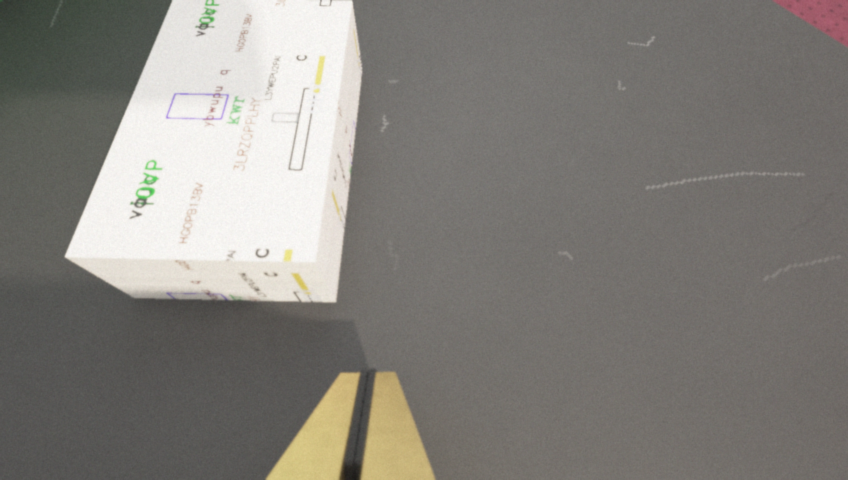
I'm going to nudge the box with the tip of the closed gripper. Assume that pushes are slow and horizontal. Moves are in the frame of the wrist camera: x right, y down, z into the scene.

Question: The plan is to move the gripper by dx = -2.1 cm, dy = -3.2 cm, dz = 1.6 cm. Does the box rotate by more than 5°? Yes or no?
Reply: No

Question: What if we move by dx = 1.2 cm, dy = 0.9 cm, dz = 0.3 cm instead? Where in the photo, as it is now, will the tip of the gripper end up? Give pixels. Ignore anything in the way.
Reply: (427, 434)
